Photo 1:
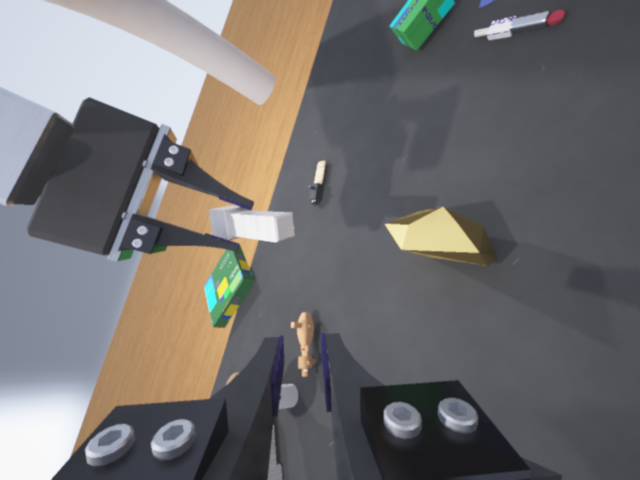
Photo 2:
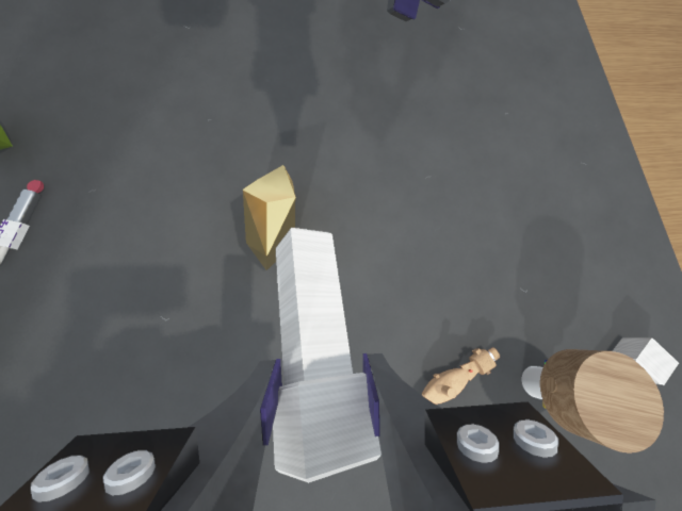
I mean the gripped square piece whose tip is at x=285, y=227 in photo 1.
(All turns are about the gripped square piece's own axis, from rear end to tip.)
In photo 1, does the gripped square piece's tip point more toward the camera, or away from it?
Toward
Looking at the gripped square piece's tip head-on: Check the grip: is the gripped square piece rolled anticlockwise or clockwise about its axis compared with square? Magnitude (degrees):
Anticlockwise, 28 deg
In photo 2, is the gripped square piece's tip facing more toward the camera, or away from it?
Away
